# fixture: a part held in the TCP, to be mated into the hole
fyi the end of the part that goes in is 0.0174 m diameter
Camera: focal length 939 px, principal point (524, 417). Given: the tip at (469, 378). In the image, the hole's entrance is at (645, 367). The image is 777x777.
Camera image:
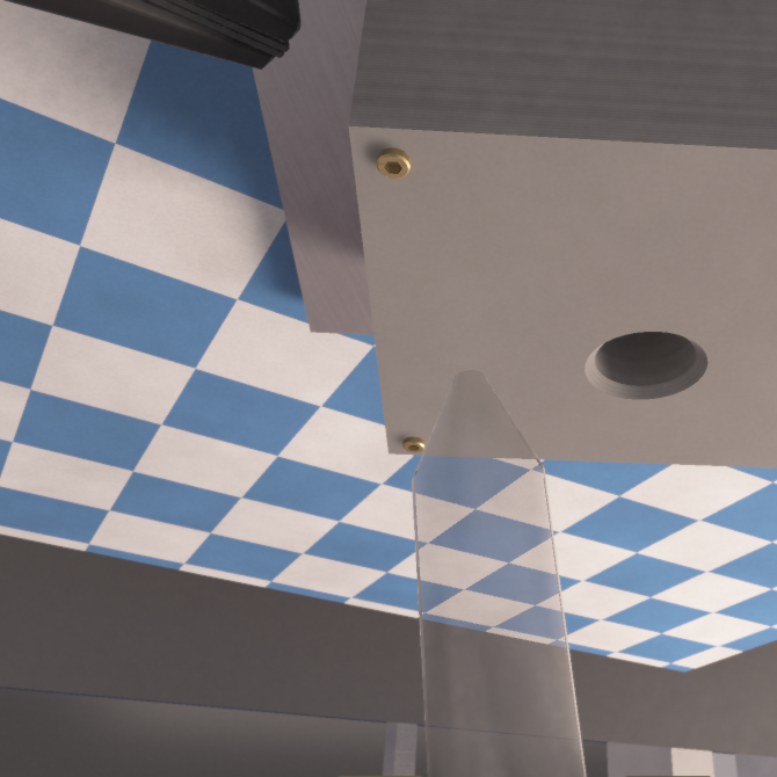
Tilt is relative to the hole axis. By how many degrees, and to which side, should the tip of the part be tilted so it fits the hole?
7° to the right
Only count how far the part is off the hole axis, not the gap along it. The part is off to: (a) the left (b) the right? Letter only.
a
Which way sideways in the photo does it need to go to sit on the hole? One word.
right
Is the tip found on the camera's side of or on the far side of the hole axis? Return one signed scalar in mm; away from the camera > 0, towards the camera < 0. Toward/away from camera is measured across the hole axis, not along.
-32.1
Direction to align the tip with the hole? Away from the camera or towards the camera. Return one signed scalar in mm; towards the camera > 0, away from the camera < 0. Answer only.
-32.1
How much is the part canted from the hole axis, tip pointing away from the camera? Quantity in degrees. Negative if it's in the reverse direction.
-1
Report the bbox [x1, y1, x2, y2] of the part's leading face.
[453, 369, 484, 387]
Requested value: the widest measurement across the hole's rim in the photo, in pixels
102
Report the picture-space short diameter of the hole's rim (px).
56
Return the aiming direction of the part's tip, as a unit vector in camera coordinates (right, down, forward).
[-0.11, -0.86, 0.50]
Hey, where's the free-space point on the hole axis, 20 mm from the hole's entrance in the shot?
(653, 466)
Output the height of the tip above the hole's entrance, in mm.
22.5
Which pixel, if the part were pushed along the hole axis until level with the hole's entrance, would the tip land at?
(474, 253)
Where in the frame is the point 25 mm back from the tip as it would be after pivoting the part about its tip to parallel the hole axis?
(462, 546)
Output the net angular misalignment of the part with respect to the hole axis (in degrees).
7
